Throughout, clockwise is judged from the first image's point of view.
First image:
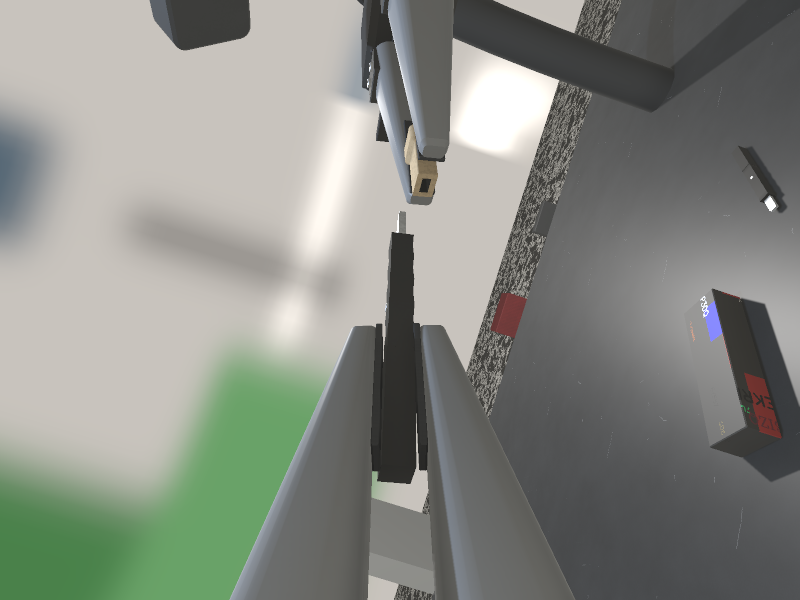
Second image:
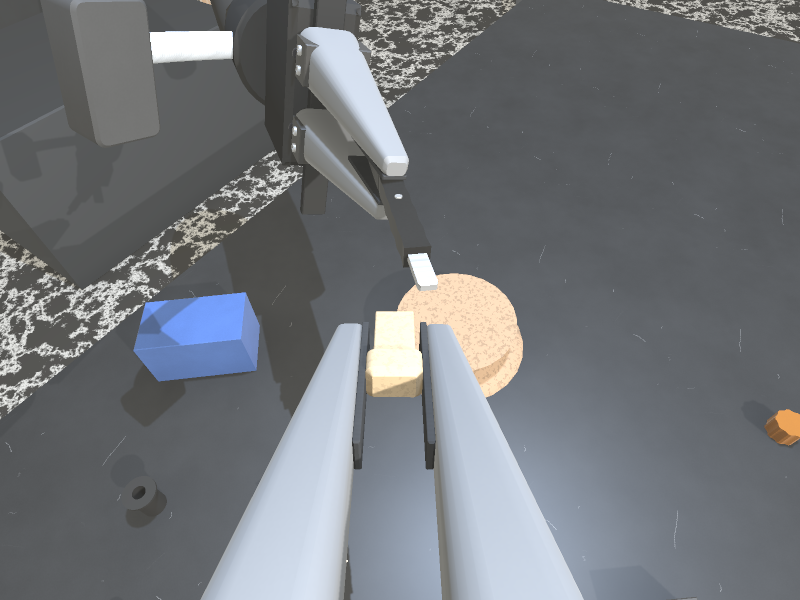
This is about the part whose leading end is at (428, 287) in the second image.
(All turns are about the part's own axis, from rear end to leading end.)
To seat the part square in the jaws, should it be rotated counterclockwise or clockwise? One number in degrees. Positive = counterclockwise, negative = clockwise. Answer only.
+9
